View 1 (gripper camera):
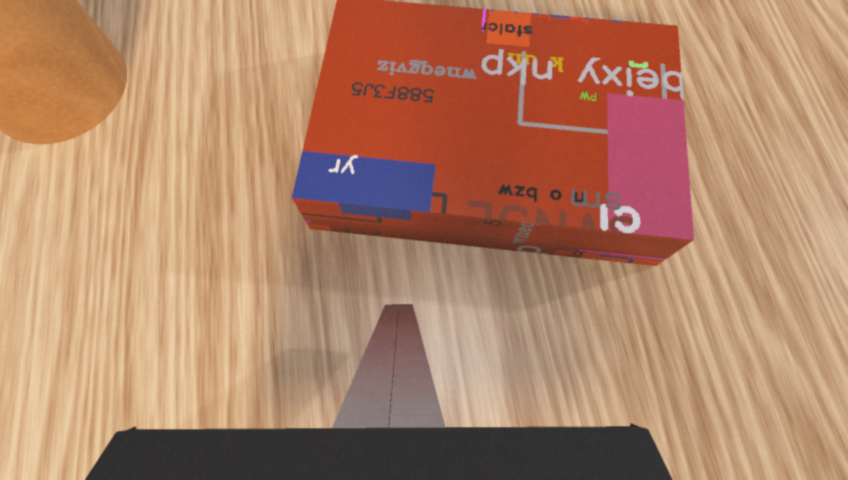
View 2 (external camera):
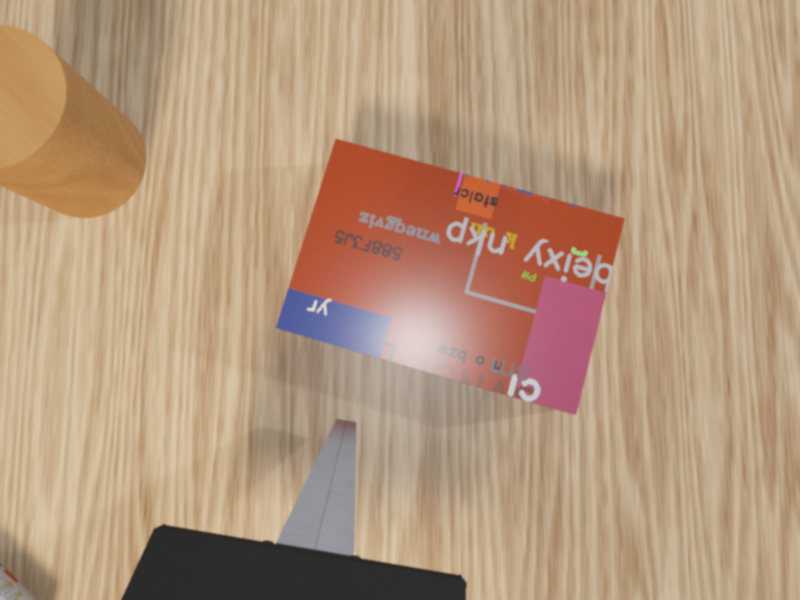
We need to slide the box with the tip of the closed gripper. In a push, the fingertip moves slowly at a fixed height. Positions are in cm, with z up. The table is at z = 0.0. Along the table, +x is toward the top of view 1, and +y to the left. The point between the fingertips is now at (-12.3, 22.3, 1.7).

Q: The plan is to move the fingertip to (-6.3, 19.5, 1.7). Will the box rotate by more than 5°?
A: No.

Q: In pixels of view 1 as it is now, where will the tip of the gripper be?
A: (468, 173)

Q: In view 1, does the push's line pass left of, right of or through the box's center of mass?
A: Through it
